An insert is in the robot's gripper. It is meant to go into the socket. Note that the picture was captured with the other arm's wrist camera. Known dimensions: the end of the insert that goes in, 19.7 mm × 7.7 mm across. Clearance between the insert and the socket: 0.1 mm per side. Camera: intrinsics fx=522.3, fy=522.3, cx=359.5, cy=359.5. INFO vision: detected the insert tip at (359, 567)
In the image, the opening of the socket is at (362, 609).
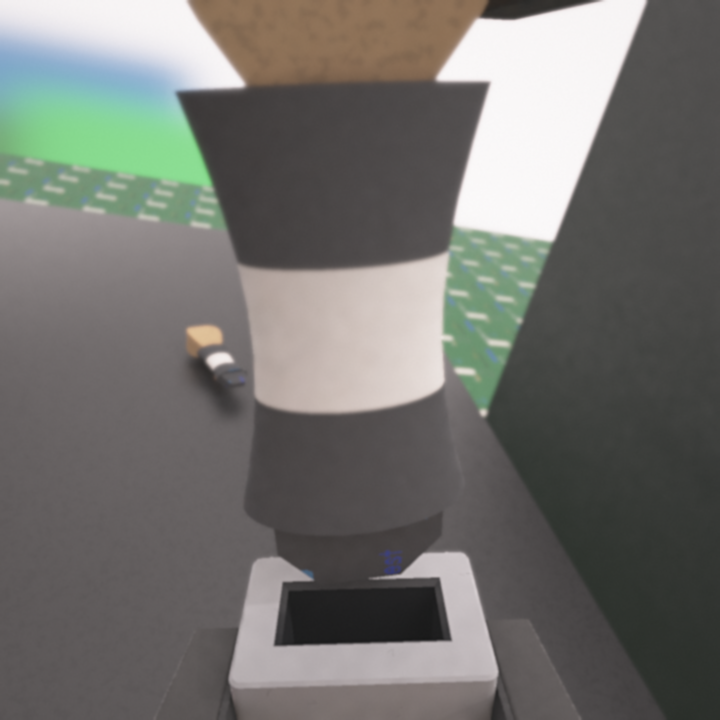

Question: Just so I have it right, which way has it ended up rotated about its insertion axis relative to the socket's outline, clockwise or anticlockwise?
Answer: Anticlockwise
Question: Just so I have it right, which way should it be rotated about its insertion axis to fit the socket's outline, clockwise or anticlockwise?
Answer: Clockwise
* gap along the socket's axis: 3.6 mm
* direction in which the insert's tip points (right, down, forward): [0.03, 0.90, 0.43]
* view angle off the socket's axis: 39 degrees
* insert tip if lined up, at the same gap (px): (361, 589)
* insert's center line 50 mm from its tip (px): (340, 164)
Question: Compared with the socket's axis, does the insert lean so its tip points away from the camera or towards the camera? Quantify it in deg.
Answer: 0 degrees
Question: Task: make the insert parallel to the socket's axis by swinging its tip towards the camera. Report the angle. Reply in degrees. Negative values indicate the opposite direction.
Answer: 0
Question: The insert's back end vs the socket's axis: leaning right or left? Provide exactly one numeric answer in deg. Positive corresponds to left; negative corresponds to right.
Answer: 1
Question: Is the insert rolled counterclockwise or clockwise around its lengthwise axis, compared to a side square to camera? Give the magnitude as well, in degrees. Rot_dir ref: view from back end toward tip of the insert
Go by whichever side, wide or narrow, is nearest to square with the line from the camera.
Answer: counterclockwise, 5 degrees
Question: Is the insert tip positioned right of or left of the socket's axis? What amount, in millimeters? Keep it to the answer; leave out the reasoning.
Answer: left, 0.2 mm
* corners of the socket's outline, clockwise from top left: (287, 586), (434, 582), (444, 635), (280, 640)
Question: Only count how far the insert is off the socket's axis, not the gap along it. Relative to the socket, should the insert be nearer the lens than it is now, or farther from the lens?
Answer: Nearer
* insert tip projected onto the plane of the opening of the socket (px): (359, 587)
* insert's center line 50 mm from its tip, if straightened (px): (348, 164)
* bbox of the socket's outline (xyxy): [280, 582, 444, 640]
